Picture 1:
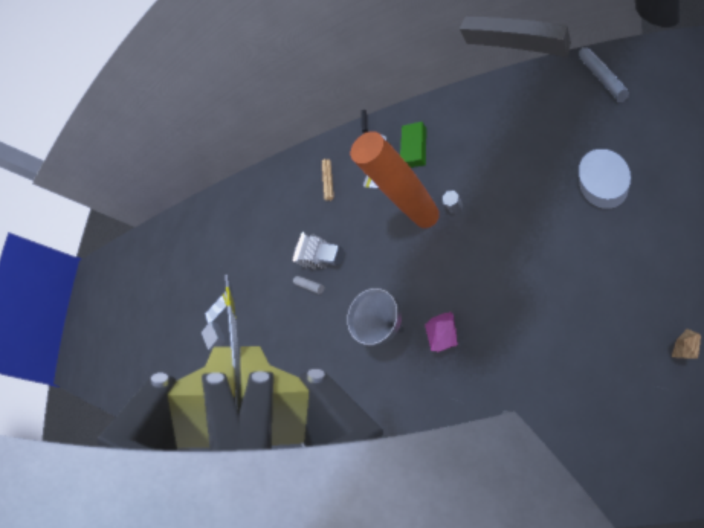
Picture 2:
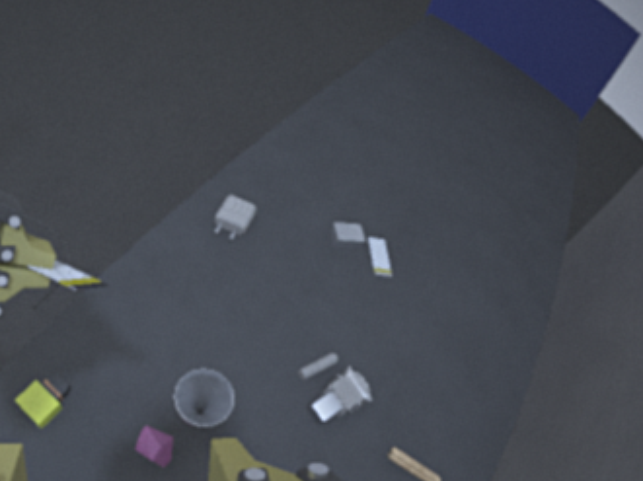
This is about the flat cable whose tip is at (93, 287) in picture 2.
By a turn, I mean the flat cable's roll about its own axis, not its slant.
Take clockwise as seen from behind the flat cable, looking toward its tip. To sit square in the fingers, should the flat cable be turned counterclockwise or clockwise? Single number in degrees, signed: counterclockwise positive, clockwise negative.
-4
